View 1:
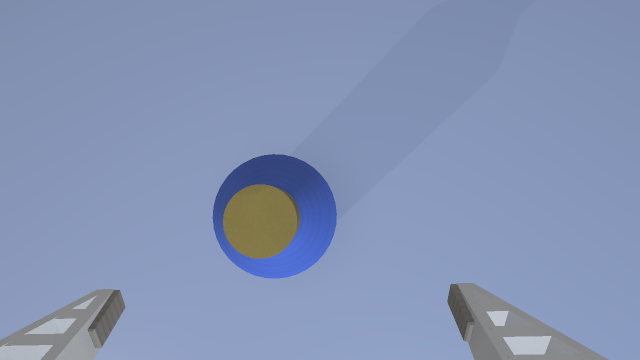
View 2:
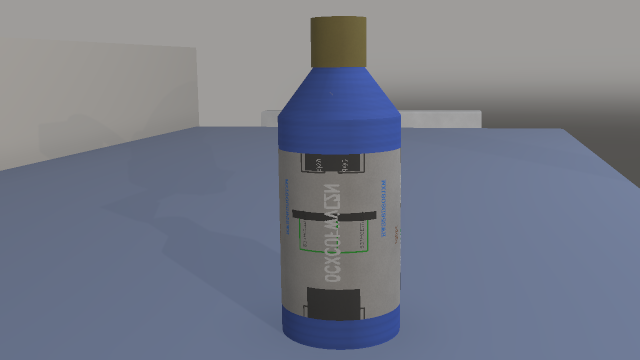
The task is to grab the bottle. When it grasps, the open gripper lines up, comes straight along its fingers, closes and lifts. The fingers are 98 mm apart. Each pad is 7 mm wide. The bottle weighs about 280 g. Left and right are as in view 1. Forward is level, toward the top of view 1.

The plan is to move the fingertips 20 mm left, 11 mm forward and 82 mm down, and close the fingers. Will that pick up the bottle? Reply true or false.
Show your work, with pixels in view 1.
Open fingertips: (167, 235) and (356, 231)
Their height above the table: 107 mm
Way in: clear.
The fingers overlap it by 24 mm from their tips.
Width at the pads: 60 mm
Once gripped, the pads press on it about 15° from head-on.
Weight: about 280 g
Center of mass: (283, 212)
The pads can hold that.
Answer: true

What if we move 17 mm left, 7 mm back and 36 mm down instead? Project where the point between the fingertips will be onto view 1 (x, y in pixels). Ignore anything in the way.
(250, 289)

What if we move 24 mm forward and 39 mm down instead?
(294, 212)

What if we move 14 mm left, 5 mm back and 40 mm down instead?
(260, 281)

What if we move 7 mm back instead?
(286, 320)

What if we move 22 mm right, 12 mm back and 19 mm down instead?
(351, 315)

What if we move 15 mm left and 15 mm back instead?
(235, 347)
